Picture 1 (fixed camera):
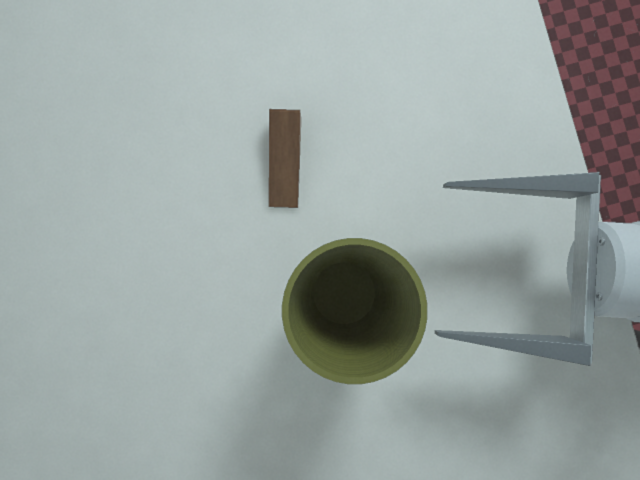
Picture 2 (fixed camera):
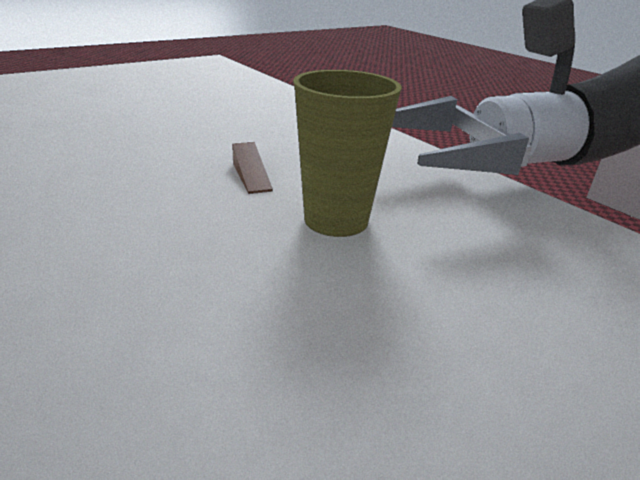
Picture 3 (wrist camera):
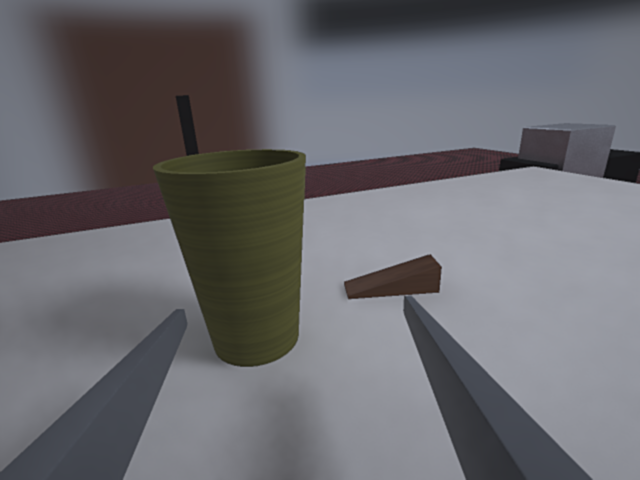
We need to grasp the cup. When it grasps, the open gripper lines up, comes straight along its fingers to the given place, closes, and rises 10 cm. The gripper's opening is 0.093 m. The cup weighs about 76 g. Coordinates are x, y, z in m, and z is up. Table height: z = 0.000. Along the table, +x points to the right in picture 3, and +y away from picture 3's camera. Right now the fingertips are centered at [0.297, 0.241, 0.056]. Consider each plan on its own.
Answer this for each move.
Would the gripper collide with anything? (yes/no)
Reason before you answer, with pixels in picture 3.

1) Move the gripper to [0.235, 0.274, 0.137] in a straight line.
Path of the gripper's tip: [295, 309] to [144, 113]
Height above the table: 0.056 m to 0.137 m
Nothing is in the way.
Answer: no

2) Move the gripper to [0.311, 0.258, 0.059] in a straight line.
Path of the gripper's tip: [295, 309] to [327, 282]
Height above the table: 0.056 m to 0.059 m
Nothing is in the way.
Answer: no

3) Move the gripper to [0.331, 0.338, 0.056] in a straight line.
Path of the gripper's tip: [295, 309] to [353, 228]
Height above the table: 0.056 m to 0.056 m
After 0.028 m, a finger hits the cup at [221, 278].
Answer: yes
